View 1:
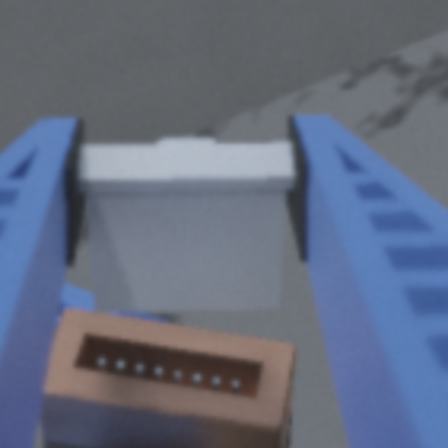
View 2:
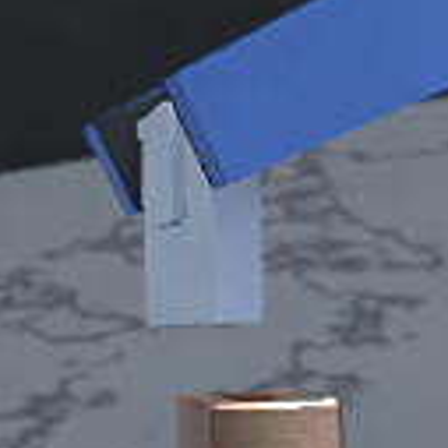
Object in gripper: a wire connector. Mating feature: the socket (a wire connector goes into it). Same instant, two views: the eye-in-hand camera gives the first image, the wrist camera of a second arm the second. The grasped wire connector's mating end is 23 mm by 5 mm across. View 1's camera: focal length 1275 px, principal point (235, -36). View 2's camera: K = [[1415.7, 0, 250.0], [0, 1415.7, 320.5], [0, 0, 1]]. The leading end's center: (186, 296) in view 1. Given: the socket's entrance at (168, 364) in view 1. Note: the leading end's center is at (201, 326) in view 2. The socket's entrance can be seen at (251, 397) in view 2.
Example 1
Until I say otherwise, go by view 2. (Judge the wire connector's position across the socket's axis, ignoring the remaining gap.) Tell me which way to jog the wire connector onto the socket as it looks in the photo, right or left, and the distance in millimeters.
Right, 5 millimeters

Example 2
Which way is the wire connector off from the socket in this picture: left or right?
left

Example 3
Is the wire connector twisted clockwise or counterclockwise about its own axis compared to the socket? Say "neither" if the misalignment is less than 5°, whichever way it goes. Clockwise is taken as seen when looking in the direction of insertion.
counterclockwise

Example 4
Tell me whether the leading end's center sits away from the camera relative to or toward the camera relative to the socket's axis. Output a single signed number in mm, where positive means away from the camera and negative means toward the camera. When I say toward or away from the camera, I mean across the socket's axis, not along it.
1

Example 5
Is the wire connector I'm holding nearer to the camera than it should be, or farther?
It's farther than it should be.
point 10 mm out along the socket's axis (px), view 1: (167, 312)
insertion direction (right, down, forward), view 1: [-0.02, 0.82, 0.58]
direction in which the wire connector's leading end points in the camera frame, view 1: [-0.02, 0.82, 0.58]
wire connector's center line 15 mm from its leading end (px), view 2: (197, 184)
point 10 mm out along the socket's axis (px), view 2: (248, 301)
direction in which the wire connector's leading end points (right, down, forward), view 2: [0.03, 1.00, -0.01]
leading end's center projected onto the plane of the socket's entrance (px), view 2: (203, 398)
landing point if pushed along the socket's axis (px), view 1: (187, 335)

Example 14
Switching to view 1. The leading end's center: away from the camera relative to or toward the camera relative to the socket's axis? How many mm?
away, 4 mm
